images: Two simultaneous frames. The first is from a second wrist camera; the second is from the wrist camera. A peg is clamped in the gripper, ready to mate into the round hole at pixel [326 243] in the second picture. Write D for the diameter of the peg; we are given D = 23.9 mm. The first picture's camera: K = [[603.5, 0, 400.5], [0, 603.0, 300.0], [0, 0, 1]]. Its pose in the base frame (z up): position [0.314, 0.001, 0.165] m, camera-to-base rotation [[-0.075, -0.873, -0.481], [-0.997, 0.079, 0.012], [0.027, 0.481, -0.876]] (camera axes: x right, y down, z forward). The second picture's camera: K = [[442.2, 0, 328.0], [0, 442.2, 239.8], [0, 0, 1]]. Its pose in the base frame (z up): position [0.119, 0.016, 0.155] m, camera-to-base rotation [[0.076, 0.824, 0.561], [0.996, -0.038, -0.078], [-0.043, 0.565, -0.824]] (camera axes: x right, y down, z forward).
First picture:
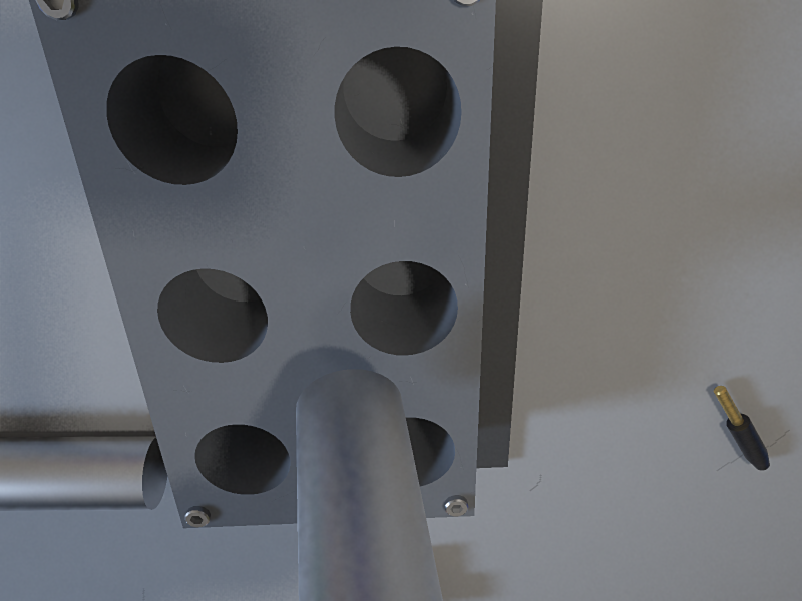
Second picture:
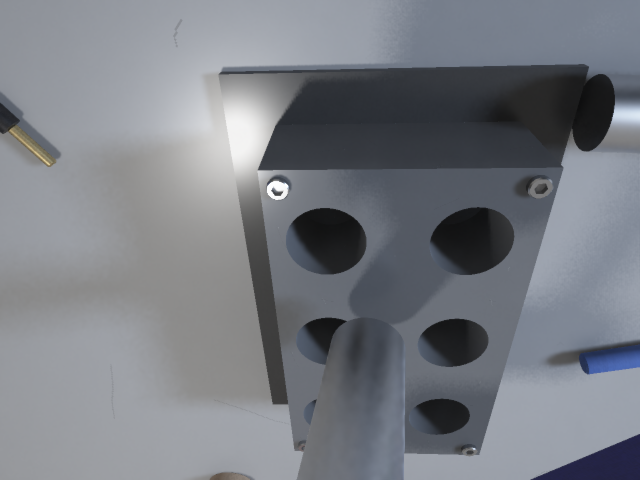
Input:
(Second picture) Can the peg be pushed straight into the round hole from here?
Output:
No. Swing the peg's back end 7° to the right and 9° away from the viewer, pivoting on its leading end. Move the peg 14 mm to the left and 30 mm toward the viewer. Then slide it straight in.
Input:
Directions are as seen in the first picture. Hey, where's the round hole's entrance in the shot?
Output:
x=408, y=453
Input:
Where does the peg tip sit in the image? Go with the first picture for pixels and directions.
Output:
x=349, y=407
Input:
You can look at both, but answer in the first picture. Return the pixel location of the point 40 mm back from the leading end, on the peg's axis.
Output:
x=368, y=578
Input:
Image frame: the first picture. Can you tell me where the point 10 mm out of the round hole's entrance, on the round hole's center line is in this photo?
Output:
x=410, y=480
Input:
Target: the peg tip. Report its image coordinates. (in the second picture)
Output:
x=367, y=348
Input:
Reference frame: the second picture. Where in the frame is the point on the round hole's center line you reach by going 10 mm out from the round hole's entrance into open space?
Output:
x=324, y=262
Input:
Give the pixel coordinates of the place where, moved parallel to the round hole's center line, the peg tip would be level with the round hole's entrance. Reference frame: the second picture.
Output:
x=366, y=312
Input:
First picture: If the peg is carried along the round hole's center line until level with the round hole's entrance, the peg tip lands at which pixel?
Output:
x=352, y=365
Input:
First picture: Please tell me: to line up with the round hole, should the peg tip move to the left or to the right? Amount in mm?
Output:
right, 15 mm
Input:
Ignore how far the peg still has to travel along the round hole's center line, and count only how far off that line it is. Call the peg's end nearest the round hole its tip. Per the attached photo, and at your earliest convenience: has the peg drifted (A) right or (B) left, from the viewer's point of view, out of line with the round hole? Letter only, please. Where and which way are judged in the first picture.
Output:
B
